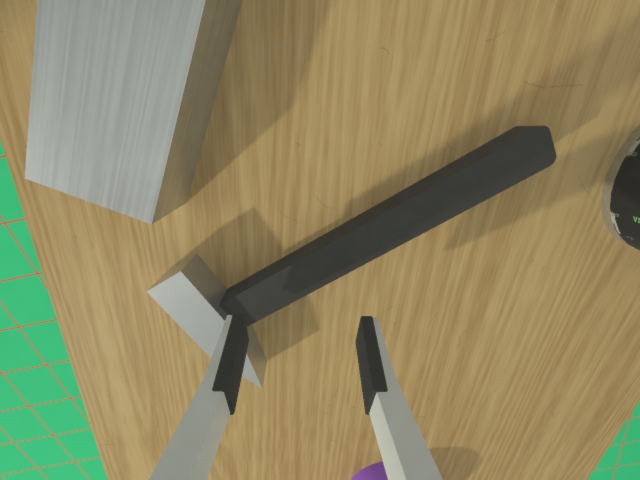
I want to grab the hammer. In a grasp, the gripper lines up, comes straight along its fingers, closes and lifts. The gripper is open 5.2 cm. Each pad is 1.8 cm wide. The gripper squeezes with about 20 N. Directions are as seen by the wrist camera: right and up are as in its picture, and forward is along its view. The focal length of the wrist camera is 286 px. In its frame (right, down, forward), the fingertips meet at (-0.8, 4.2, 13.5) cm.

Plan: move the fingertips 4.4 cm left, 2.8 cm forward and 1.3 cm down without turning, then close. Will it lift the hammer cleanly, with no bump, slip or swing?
Yes
